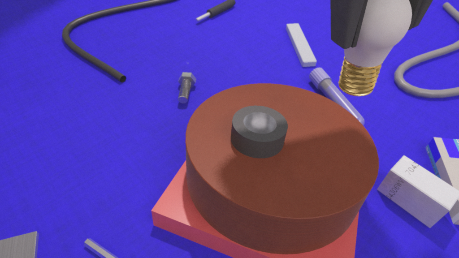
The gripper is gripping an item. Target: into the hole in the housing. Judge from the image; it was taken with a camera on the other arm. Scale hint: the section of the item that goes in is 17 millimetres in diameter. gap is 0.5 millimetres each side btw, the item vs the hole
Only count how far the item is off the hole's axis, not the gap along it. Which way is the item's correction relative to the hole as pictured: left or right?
Left
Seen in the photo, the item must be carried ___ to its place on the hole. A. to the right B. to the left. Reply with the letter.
B
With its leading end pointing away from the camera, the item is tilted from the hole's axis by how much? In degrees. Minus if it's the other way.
5
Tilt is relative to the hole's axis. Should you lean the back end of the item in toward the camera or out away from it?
away
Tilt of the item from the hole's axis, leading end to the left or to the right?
right
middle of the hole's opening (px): [260, 122]
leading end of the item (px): [355, 86]
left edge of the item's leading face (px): [339, 84]
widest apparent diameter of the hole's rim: 33 px
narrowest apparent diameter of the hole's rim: 21 px
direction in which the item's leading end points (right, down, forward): [0.05, 0.71, 0.70]
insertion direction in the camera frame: [-0.07, 0.75, 0.66]
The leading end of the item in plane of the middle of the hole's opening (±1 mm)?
no
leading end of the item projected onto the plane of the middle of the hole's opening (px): [339, 127]
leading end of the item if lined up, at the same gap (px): [267, 81]
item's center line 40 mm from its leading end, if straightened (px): [387, 5]
